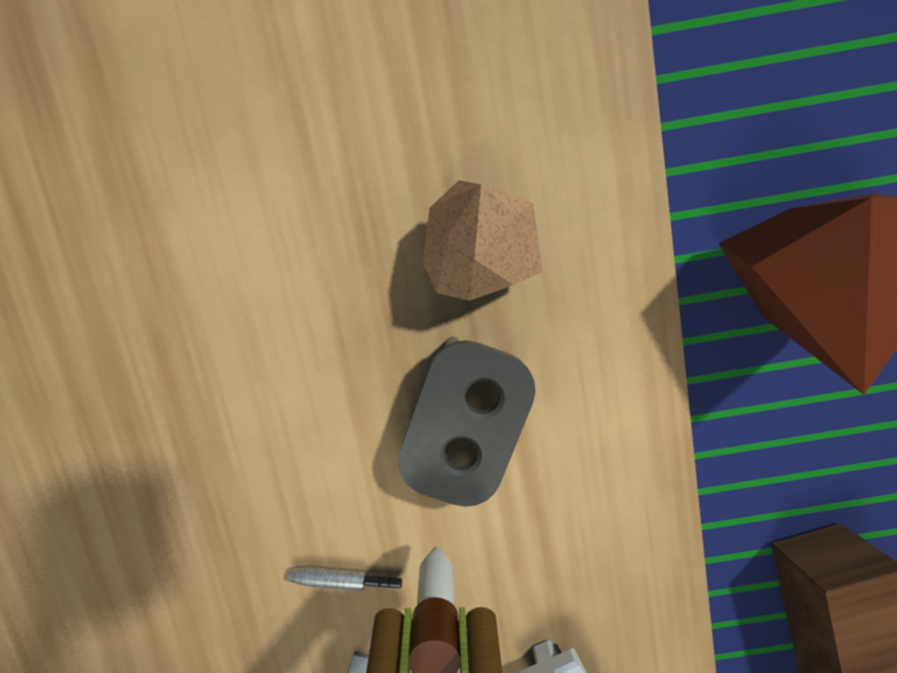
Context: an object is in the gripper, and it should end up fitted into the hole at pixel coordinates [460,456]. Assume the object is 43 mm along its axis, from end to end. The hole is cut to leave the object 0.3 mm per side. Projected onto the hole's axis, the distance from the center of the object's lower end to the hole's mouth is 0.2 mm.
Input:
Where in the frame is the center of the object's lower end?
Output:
[436, 550]

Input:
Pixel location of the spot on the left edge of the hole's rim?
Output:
[443, 456]

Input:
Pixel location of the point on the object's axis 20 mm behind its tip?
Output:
[435, 594]

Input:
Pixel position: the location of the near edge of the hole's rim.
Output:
[460, 439]

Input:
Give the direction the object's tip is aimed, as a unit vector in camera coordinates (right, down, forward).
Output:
[-0.01, -0.20, 0.98]

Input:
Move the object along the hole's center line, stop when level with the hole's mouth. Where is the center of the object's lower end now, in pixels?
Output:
[436, 549]

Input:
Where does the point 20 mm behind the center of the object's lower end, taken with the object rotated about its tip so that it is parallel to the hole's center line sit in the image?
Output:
[435, 592]

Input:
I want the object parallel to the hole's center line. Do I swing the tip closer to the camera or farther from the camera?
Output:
Farther

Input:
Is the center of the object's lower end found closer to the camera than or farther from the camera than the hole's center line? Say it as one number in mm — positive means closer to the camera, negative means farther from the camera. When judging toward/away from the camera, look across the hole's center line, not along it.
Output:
-32.7

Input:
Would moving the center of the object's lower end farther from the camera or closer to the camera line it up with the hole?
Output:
Closer

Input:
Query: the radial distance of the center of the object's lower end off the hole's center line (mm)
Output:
33.7
